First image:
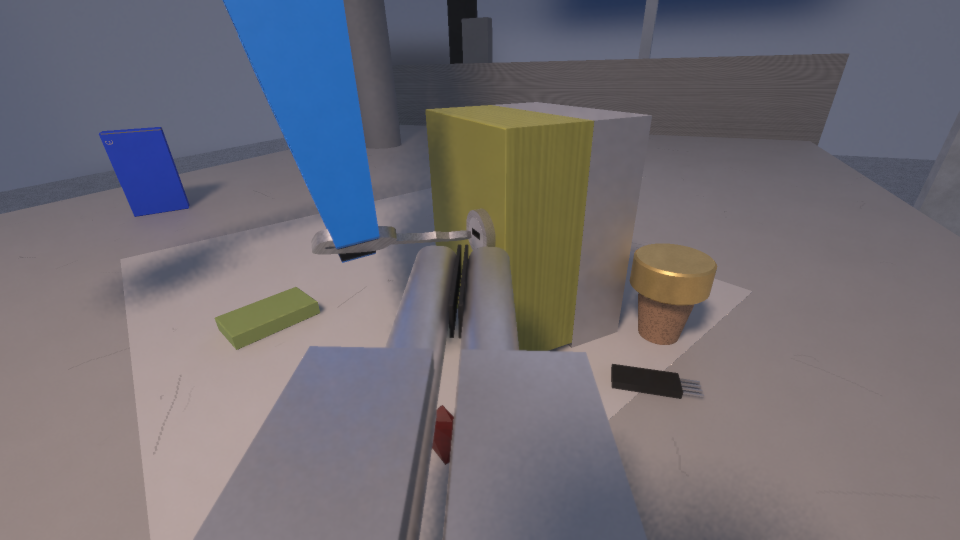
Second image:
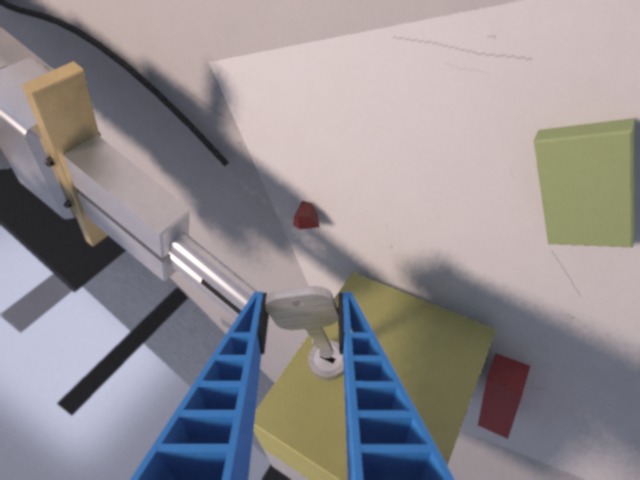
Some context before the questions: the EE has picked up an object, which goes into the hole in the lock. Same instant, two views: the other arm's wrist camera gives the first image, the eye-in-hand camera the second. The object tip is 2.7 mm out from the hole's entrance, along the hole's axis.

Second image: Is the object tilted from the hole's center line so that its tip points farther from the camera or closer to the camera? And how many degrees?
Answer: Farther, 5°
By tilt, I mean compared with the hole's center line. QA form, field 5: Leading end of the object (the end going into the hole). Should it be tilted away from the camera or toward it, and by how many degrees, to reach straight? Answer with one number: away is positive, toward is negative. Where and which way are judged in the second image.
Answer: -5°
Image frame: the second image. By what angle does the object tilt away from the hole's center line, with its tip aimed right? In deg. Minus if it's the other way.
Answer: 9
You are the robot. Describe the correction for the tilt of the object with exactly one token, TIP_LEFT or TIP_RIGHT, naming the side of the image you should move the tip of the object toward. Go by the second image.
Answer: TIP_LEFT
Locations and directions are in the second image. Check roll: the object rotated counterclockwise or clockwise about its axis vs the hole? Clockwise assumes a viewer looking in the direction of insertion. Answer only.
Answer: Counterclockwise
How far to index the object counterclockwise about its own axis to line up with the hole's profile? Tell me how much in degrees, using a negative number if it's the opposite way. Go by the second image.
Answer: -31
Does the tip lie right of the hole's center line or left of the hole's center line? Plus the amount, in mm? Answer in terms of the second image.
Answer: 0.0 mm
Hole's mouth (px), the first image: (476, 233)
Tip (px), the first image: (469, 235)
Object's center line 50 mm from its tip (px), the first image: (337, 241)
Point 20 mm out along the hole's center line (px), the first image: (427, 243)
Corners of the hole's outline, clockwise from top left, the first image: (472, 227), (480, 233), (480, 240), (472, 234)
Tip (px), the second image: (327, 355)
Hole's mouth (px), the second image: (327, 358)
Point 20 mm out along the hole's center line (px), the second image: (324, 335)
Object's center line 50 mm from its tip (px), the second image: (299, 302)
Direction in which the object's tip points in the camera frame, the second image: [0.22, 0.61, 0.76]
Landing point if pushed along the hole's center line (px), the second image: (327, 358)
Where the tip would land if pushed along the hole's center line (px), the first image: (476, 233)
